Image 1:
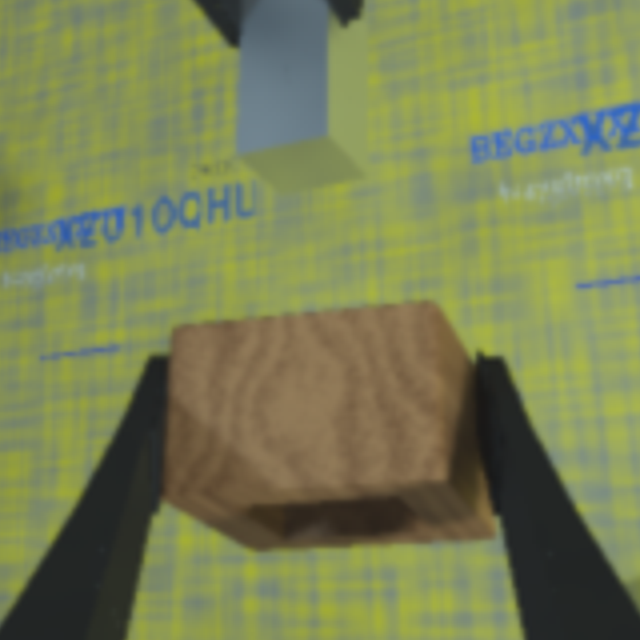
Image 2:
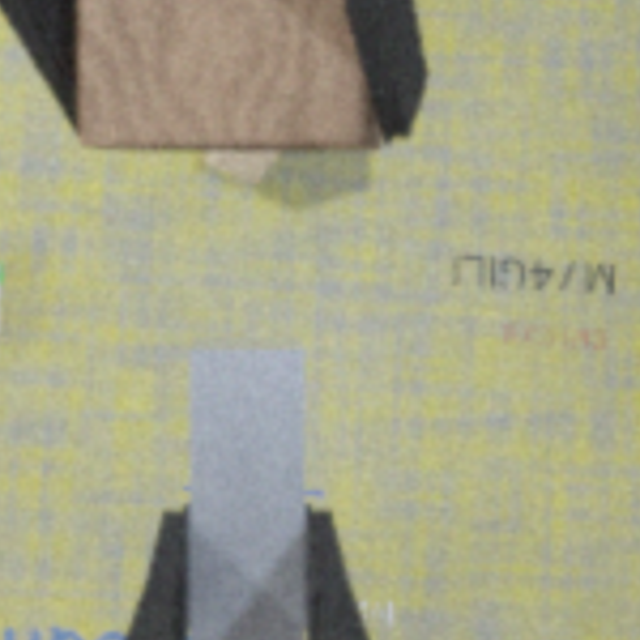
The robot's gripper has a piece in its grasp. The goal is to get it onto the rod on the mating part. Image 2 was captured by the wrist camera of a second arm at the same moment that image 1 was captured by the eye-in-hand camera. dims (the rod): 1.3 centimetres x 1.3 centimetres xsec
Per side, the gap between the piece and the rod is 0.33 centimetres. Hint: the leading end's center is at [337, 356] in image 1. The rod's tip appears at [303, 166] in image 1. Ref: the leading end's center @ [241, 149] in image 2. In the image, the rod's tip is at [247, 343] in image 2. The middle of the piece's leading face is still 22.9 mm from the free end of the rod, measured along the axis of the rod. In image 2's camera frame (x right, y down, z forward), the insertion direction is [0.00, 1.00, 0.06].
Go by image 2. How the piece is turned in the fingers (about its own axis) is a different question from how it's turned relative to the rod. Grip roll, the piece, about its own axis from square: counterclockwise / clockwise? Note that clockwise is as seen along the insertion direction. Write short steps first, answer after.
Across its leading end, its midline runs from [111, 149] to [375, 149]
Square in the fingers, that would run from [125, 150] to [367, 148]
So it's rolled about 17° counterclockwise
Answer: counterclockwise

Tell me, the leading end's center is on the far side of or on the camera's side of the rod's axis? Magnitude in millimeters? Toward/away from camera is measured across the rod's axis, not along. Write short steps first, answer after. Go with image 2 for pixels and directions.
Image 2: leading end at [241, 149], rod at [247, 343]
Image 1: leading end at [337, 356], rod at [303, 166]
Let g be the gap along the axis, d the offset away from image 2's camera, and s the offset to the right in image 2
s ≈ -0.7 mm
In image 2 it looks 23.8 mm out along the axis: 0.99 g + 0.12 d = 23.8
In image 1 it looks 4.6 mm across the axis (right is positive): 0.44 d - 0.9 s = 4.6
Solving: g = 22.9 mm, d = 9.0 mm
Answer: far side, 9.0 mm

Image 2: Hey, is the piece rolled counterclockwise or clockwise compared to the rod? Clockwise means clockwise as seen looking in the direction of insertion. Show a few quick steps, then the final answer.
Across its leading end, its midline runs from [111, 149] to [375, 149]
Matched to the rod, that would run from [108, 149] to [374, 149]
So it's rolled about 8° clockwise
Answer: clockwise

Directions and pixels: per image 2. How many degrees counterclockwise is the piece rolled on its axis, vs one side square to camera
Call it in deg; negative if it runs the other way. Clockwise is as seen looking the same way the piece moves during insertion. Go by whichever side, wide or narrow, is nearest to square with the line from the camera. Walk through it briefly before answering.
Across its leading end, its midline runs from [111, 149] to [375, 149]
Square to the camera, that would run from [108, 149] to [374, 149]
So it's rolled about 9° clockwise
Answer: -9

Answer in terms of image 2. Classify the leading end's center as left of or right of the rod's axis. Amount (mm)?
left, 0.7 mm
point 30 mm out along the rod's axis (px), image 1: [300, 393]
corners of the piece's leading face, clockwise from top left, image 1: [167, 325], [436, 298], [488, 384], [257, 403]
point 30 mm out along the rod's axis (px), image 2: [247, 86]
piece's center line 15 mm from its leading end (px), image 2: [241, 26]
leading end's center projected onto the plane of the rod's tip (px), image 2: [241, 334]
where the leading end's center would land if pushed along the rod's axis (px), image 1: [337, 193]

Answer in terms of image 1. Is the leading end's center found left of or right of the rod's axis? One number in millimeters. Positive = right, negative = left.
4.5

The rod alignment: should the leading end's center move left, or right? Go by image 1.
left
